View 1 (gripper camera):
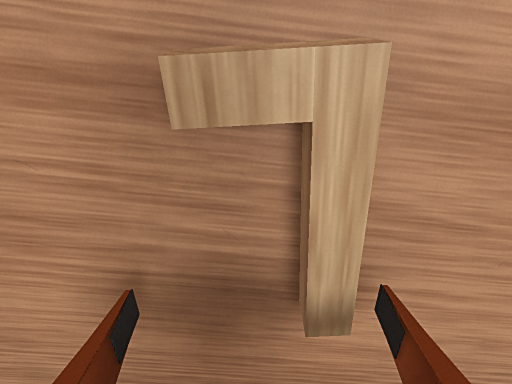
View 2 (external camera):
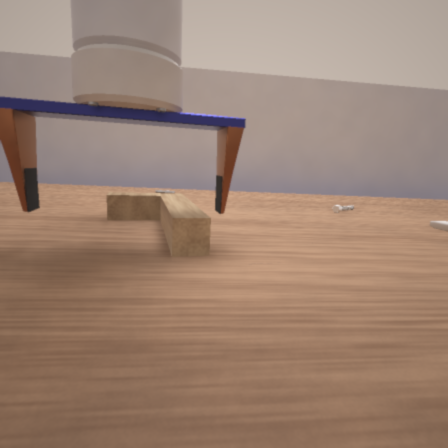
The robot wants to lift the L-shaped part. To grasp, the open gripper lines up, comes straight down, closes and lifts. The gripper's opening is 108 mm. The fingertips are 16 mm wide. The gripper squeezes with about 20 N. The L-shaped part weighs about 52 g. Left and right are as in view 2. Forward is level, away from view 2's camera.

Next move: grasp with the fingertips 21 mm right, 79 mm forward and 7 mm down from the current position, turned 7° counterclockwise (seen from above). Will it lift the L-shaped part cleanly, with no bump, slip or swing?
Yes.
